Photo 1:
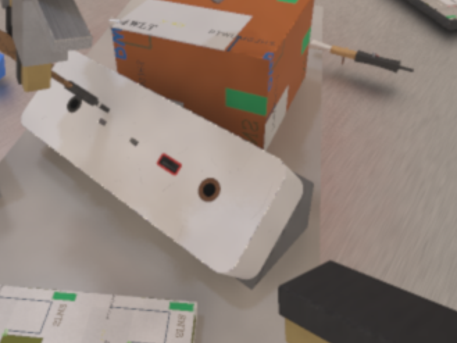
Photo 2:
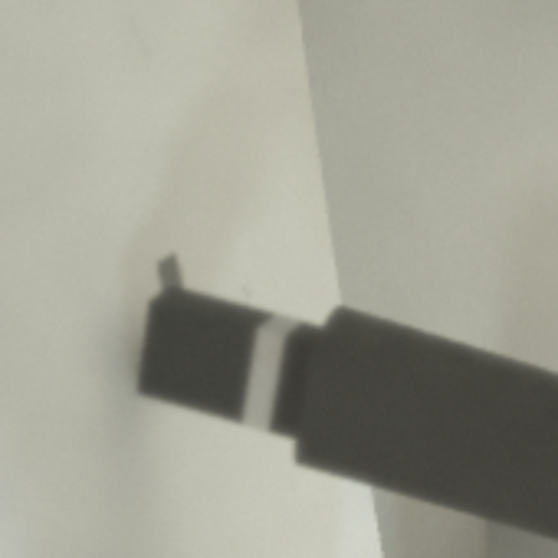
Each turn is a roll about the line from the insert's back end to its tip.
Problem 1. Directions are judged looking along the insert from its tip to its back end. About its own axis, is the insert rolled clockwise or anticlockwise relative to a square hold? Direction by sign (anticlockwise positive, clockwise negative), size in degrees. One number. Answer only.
-29.7

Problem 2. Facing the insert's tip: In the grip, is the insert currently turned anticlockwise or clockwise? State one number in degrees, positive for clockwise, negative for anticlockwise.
29.7

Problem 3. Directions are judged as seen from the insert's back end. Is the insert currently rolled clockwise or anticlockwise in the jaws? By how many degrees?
29.7 degrees anticlockwise

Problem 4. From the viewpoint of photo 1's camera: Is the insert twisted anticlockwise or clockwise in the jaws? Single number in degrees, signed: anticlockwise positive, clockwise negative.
29.7

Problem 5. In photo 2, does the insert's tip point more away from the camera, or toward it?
Away
